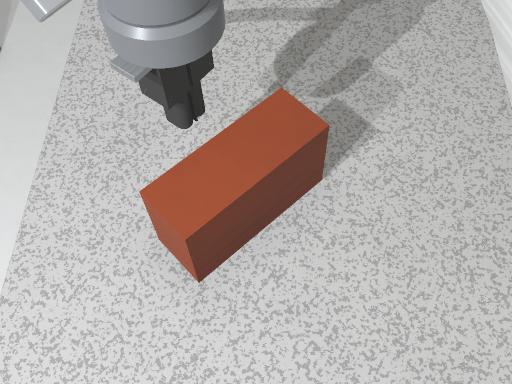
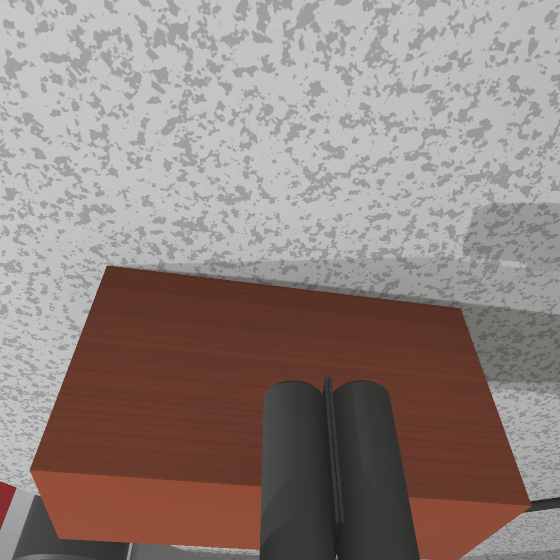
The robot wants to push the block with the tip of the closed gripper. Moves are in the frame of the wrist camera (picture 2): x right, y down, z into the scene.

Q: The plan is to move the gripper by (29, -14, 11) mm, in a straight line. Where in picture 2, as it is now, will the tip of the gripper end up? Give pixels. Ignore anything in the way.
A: (430, 339)

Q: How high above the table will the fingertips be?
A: 57 mm

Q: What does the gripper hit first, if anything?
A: Nothing

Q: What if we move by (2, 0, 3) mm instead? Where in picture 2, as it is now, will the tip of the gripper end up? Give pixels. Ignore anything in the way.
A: (330, 402)

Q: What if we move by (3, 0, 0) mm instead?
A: (335, 405)
